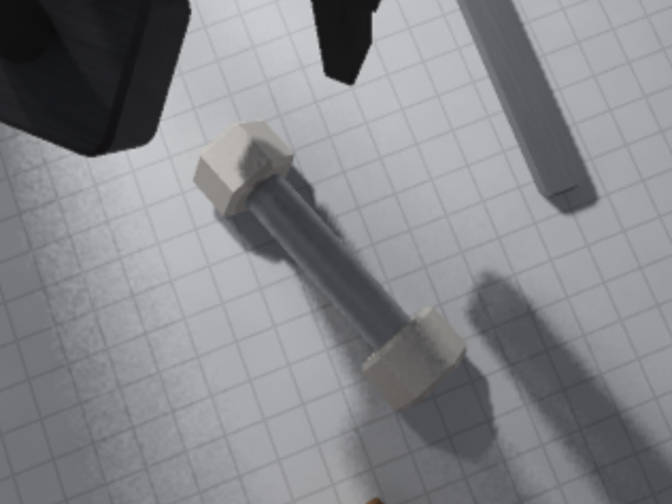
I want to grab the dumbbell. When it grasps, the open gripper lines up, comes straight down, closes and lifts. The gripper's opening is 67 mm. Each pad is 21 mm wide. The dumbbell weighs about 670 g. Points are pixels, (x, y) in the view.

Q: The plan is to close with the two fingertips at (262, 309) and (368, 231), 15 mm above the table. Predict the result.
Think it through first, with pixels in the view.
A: Way in: clear.
The fingers overlap it by 18 mm from their tips.
Width at the pads: 24 mm
Once gripped, the pads press on it head-on.
Weight: about 670 g
Center of mass: (327, 261), 0 mm horizontally from the middle of where it's gripped
The pads can hold that.
Answer: It's held firmly, and lifts cleanly.
